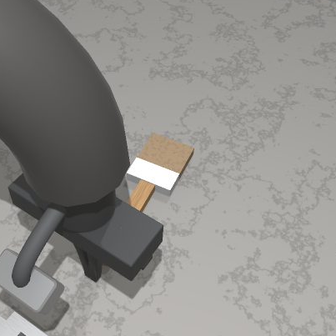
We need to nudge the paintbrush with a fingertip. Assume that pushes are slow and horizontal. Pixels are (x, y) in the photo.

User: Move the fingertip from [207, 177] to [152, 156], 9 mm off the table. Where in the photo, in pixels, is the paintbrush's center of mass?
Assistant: [148, 183]

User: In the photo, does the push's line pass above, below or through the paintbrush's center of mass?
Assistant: Above it

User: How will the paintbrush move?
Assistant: It slides, and turns counterclockwise by about 25° (seen from above).
